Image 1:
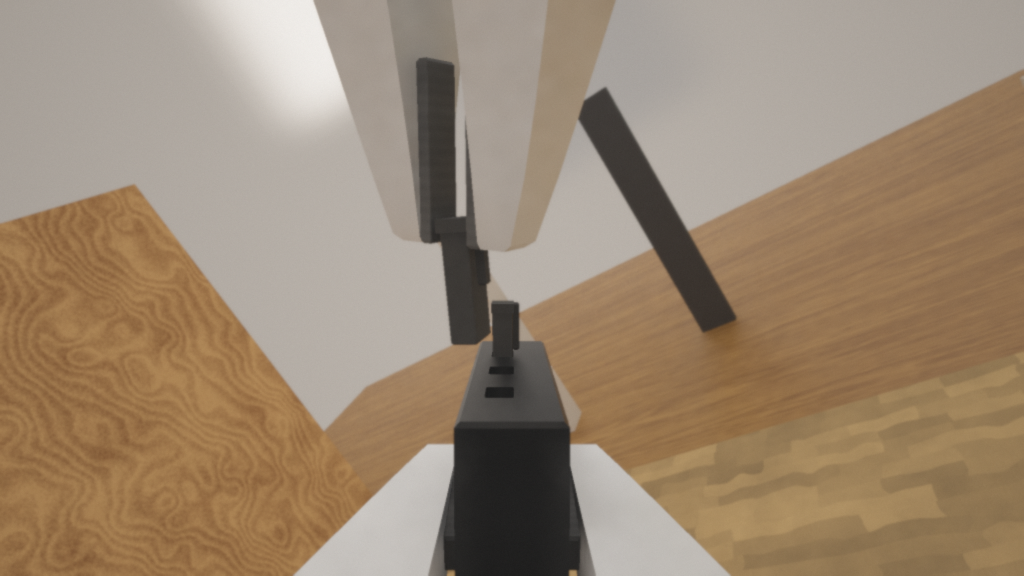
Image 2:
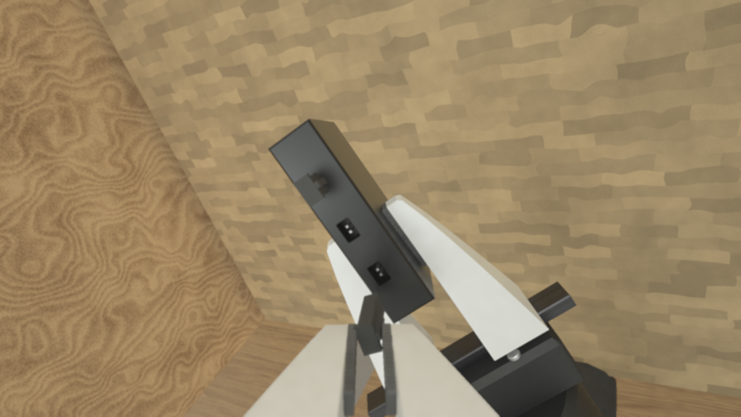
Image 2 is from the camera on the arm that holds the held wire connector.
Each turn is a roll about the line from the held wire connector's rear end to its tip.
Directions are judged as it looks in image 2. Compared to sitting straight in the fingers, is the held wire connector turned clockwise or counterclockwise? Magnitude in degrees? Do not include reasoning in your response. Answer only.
19° counterclockwise

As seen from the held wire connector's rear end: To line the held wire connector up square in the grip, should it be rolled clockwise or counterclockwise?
clockwise

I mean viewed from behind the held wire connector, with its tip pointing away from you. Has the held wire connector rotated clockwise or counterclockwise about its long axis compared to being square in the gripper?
counterclockwise

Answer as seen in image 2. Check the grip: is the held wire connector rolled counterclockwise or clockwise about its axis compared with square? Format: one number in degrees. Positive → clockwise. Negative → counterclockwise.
-19
